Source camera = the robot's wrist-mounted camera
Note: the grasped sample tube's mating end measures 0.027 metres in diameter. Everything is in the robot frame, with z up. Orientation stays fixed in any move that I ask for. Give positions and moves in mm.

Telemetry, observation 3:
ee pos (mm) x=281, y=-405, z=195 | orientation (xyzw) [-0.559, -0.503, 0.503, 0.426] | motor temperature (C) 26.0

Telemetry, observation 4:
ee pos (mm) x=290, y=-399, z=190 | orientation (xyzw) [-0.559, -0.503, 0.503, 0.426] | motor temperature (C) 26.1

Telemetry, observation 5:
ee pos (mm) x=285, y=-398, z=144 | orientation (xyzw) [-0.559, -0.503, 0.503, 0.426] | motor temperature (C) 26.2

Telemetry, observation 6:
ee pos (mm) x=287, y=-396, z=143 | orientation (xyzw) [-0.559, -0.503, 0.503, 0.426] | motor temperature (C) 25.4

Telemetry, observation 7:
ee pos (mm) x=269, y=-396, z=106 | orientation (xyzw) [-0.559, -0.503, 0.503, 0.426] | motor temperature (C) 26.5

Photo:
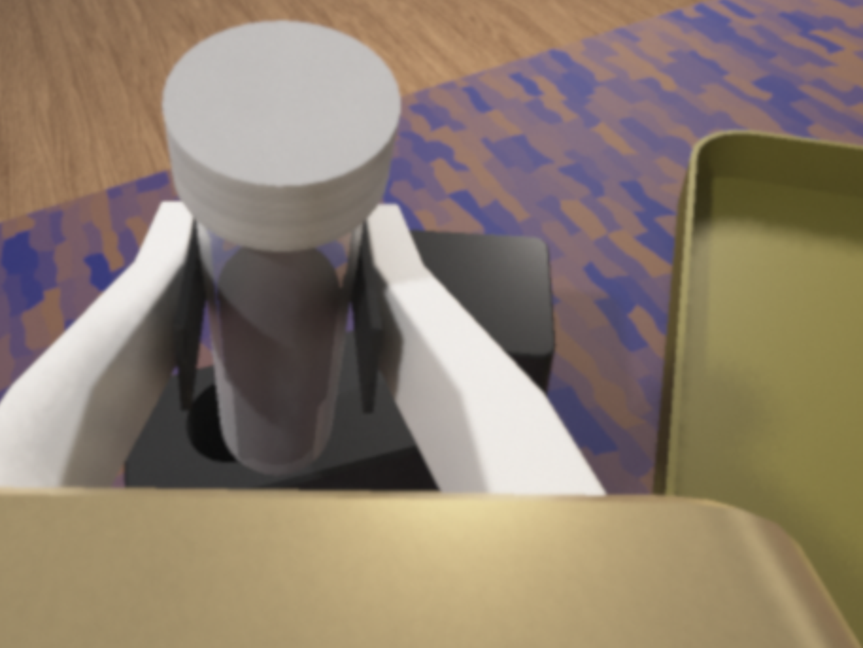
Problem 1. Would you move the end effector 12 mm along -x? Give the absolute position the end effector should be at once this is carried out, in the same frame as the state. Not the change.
x=257, y=-396, z=106
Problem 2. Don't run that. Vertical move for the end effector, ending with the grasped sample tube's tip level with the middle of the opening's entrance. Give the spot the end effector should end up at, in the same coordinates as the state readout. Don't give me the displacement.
x=269, y=-396, z=79
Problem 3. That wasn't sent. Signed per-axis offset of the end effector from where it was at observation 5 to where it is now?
x=-16, y=2, z=-38
